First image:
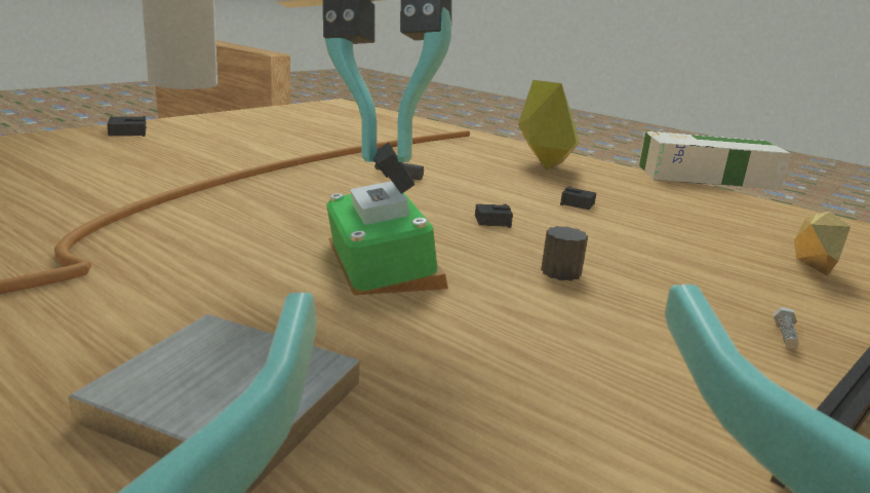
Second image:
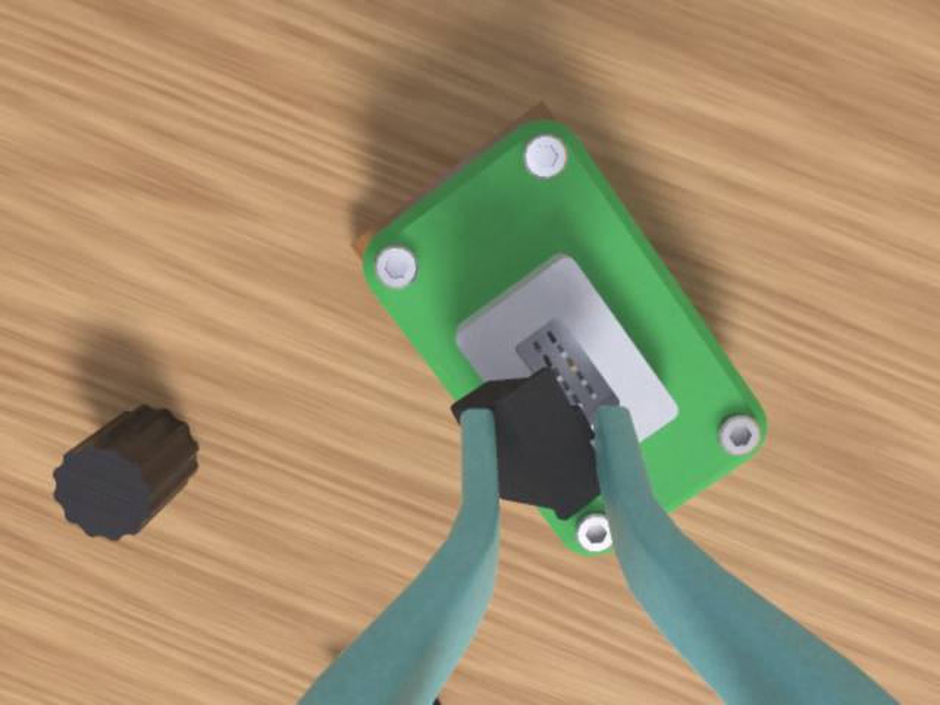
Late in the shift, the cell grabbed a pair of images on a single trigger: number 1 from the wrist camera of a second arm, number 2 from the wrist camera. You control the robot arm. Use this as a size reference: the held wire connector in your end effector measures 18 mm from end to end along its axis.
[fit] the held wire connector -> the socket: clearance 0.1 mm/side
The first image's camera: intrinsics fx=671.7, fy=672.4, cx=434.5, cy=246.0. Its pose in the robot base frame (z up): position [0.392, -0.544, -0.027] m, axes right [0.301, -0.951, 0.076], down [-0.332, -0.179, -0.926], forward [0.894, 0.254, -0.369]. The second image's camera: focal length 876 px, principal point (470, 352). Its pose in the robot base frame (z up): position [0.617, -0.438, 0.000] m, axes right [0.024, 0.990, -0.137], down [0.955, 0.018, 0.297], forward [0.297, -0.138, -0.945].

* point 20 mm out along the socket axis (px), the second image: (588, 413)
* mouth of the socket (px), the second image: (568, 376)
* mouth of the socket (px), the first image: (378, 194)
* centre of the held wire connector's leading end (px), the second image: (495, 440)
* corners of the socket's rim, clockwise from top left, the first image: (365, 190), (382, 187), (390, 198), (373, 201)
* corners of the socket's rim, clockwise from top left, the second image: (512, 347), (558, 314), (622, 404), (577, 435)
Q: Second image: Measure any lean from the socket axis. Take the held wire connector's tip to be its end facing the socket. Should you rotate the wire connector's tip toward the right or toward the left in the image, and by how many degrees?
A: Toward the right, 27°
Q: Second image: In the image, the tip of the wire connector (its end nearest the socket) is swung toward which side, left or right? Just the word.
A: left
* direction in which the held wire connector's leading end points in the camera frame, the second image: [-0.40, 0.07, 0.91]
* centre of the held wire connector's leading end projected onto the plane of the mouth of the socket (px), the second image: (494, 436)
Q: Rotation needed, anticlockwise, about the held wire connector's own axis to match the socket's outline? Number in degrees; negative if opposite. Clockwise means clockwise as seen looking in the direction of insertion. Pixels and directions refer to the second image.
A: 8
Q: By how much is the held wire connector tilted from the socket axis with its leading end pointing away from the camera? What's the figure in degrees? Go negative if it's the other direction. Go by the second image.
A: 8
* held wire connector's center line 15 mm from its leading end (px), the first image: (386, 157)
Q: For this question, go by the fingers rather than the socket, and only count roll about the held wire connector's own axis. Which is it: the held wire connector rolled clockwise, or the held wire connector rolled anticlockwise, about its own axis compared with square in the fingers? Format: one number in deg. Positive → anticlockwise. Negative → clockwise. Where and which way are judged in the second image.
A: 30
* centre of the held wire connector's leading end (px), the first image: (406, 183)
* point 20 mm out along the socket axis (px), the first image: (371, 150)
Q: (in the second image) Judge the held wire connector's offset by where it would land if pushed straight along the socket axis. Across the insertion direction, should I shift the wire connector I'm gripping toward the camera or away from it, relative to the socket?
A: I should shift it toward the camera.
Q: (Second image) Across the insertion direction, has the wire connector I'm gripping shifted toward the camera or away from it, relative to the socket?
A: It has shifted away from the camera.
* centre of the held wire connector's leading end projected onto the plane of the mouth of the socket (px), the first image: (406, 188)
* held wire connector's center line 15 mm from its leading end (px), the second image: (547, 443)
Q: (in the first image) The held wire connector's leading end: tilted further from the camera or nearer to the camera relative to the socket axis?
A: further
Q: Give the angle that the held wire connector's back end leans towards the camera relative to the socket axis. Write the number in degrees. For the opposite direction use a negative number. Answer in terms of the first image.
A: 4
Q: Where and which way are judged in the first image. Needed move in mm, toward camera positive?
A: 3.7 mm
